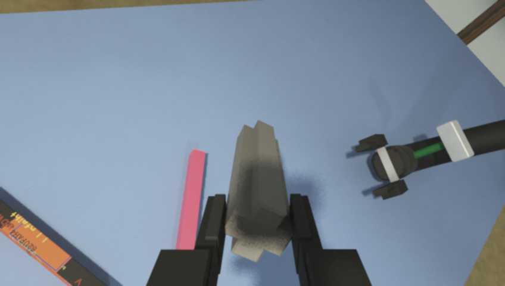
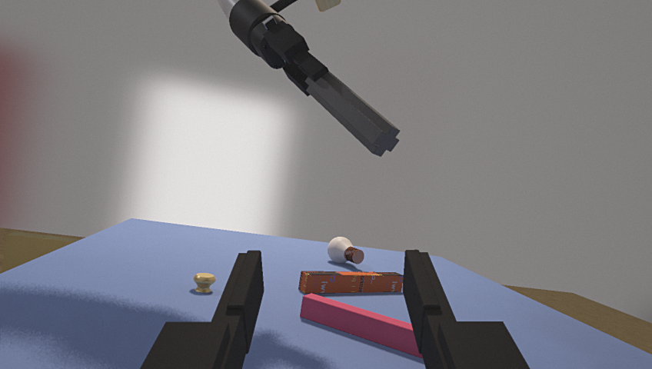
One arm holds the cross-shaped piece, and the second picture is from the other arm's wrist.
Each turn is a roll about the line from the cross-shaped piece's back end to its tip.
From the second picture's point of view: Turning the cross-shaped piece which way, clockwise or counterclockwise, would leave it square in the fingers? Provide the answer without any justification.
clockwise
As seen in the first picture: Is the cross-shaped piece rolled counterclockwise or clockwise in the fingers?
clockwise
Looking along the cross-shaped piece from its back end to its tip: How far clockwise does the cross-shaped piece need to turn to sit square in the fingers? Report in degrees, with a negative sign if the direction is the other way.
-27
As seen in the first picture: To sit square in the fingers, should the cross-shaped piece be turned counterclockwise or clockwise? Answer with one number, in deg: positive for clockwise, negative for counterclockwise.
-27
